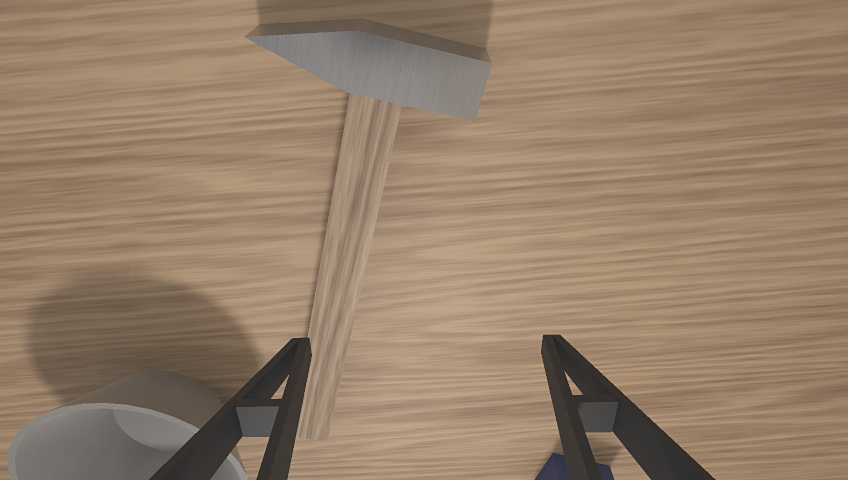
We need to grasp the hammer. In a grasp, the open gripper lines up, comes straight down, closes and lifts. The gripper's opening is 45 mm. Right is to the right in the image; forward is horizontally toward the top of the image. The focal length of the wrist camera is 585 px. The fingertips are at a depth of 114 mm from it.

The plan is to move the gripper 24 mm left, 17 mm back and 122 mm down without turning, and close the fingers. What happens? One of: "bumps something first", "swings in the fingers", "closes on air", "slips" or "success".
closes on air

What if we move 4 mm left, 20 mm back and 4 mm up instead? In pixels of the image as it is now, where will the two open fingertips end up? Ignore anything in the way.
[295, 433] and [513, 430]

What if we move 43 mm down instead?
[337, 234] and [512, 232]

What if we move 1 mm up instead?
[308, 349] and [541, 346]

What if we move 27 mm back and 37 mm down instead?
[342, 329] and [507, 327]
